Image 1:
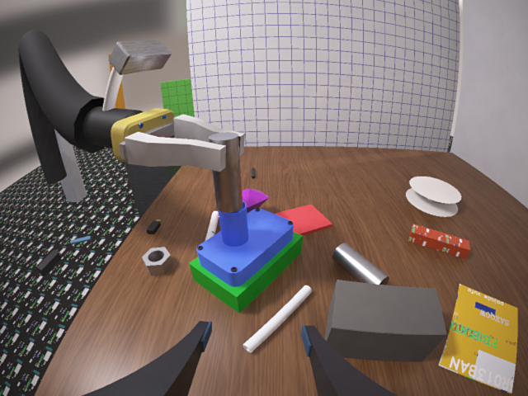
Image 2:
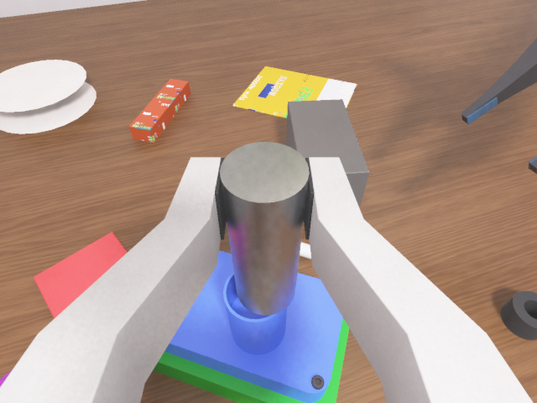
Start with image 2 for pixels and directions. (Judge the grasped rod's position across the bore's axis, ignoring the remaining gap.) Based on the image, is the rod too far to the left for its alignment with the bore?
No
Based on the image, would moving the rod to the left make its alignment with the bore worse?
No
